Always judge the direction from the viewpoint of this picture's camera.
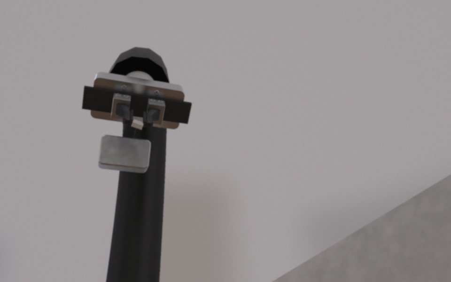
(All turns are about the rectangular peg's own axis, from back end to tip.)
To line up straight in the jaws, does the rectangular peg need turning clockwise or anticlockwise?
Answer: anticlockwise
